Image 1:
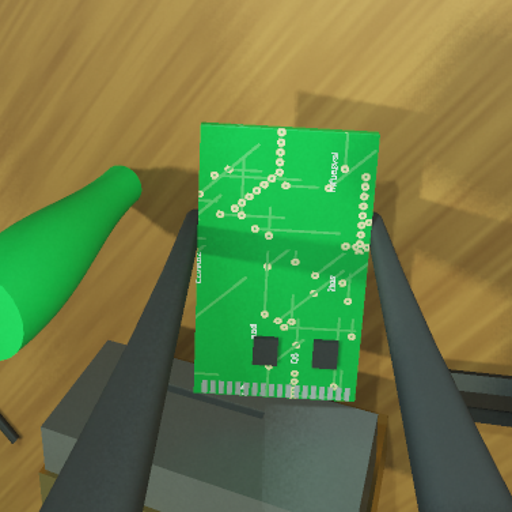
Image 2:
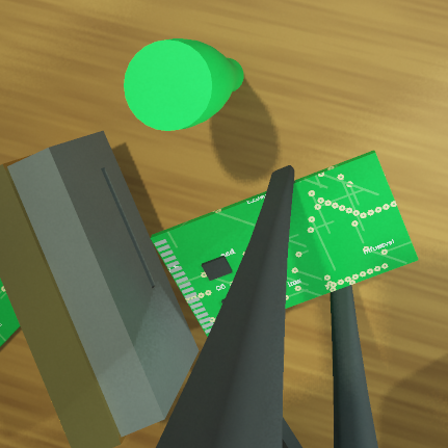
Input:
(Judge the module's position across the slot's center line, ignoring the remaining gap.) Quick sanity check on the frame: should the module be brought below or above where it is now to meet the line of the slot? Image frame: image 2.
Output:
Above
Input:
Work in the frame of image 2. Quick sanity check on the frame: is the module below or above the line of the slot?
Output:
Below
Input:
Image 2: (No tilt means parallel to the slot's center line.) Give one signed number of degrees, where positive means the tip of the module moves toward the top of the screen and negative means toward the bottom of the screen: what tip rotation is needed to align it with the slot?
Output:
-3
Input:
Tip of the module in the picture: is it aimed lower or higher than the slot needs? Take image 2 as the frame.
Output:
higher
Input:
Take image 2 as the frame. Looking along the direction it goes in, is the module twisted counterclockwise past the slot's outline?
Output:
Yes.
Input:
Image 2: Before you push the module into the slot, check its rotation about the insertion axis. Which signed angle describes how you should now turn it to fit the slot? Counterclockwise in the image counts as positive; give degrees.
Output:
-17°
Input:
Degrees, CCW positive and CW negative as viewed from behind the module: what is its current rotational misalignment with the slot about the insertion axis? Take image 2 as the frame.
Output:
17°
